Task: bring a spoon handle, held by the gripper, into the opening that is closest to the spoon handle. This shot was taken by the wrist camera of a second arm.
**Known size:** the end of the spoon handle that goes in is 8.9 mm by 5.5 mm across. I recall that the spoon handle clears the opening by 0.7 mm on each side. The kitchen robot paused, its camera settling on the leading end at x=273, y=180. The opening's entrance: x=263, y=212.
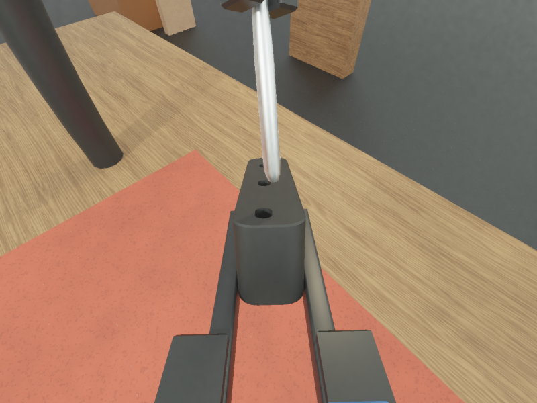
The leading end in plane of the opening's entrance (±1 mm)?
No
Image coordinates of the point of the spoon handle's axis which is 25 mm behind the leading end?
x=268, y=113
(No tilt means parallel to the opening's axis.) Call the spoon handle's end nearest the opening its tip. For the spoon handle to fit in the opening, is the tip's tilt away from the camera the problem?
No
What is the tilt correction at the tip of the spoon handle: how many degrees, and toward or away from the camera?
2.3° away from the camera
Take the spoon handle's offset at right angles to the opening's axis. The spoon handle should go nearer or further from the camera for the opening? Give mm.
Nearer, 4.6 mm.
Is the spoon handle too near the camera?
No
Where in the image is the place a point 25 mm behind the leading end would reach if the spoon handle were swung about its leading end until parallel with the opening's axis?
x=271, y=113
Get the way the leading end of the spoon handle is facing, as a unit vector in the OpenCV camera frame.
[0.08, 0.94, 0.34]
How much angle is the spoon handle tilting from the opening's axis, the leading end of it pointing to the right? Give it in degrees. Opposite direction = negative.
3.1
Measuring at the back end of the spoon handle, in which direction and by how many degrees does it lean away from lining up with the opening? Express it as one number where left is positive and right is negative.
+3.1°
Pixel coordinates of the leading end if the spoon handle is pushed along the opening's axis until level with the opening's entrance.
x=273, y=207
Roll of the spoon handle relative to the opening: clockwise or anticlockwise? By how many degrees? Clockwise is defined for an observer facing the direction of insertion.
18.0 deg anticlockwise
